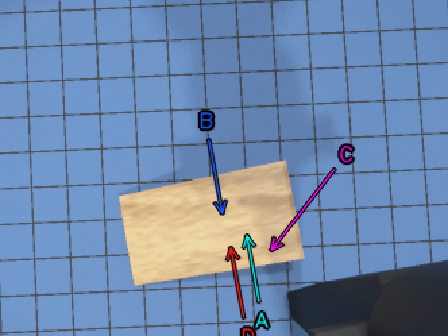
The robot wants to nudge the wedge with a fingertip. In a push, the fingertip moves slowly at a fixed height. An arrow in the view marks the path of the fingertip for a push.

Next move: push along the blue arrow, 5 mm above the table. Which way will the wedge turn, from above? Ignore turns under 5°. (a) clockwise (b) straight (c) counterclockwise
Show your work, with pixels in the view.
The push goes from (208, 139) to (222, 212).
In the view, it goes mostly down.
The center of mass is at (225, 223).
The push's line passes through the center of mass.
Pushing down, through the center of mass, slides it with almost no turn.
Answer: b
